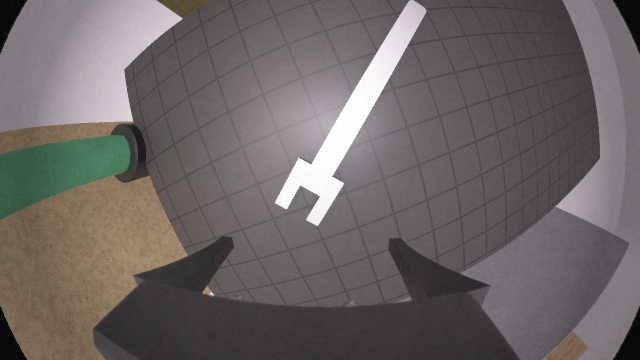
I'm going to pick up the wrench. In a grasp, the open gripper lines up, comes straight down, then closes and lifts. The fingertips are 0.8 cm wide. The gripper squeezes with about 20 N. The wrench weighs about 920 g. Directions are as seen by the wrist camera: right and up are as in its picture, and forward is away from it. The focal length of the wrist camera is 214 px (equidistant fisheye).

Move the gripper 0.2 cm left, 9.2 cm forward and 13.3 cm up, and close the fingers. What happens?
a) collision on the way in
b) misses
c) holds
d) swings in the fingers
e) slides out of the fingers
a

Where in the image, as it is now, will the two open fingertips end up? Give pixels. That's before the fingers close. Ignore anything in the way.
(268, 90) and (355, 87)
